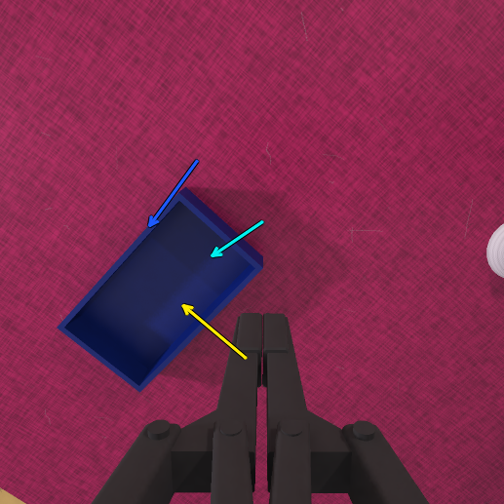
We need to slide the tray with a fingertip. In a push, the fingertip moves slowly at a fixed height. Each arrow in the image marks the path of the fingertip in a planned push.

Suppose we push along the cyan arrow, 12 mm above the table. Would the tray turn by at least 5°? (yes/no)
no
